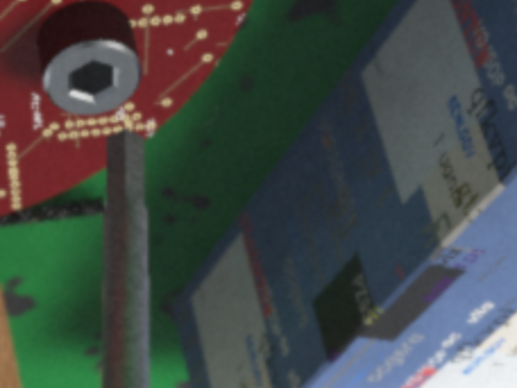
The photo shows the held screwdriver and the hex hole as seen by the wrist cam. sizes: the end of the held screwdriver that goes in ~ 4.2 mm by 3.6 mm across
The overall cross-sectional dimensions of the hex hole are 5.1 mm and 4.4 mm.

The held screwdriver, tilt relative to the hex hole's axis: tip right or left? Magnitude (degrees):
Right, 8°
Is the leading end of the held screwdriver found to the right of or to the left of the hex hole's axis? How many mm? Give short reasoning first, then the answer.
Tip at (125, 143), hex hole at (93, 81)
Gap along the axis ≈ 10.2 mm
Pushed straight in, it lands at (109, 66)
Its miss has a component of 18.3 px right
Scale that way ≈ 9.69 px/mm
Offset = 18.3 / 9.69 = 1.9 mm
So: Right, 1.9 mm
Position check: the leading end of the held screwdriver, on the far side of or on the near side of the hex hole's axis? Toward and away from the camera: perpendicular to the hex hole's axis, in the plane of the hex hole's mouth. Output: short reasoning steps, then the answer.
Tip at (125, 143), hex hole at (93, 81)
Gap along the axis ≈ 10.2 mm
Pushed straight in, it lands at (109, 66)
Its miss has a component of 11.1 px to the near side
Scale that way ≈ 7.1 px/mm
Offset = 11.1 / 7.1 = 1.6 mm
So: Near side
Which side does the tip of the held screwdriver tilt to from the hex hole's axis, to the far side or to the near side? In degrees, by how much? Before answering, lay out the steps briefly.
If it were straight, the held screwdriver would be seen about 49° from end-on
It's seen about 39° from end-on
Its rear end leans 49 - 39 = 10° to the near side, so its tip points to the far side
So: Far side, 10°
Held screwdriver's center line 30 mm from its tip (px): (125, 373)
